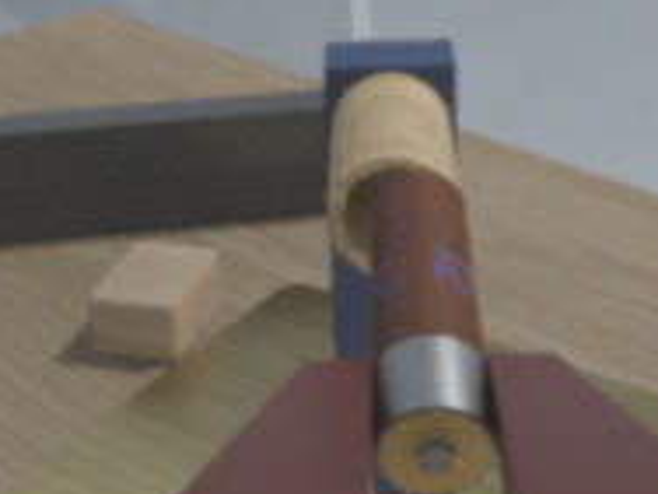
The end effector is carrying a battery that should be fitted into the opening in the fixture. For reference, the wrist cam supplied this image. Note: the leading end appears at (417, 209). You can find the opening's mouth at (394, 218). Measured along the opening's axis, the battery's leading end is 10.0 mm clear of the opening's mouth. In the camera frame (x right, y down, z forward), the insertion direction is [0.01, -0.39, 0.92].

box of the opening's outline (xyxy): [341, 170, 446, 265]
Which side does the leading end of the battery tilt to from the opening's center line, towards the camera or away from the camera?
towards
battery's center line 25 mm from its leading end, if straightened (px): (423, 295)
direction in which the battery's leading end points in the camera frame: [0.00, -0.51, 0.86]
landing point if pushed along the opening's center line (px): (414, 180)
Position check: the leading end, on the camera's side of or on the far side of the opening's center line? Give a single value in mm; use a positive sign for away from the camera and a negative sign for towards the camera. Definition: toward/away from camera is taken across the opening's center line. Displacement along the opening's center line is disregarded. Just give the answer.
-6
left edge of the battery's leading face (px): (368, 212)
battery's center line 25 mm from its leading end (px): (425, 316)
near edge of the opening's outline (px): (391, 170)
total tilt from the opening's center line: 8°
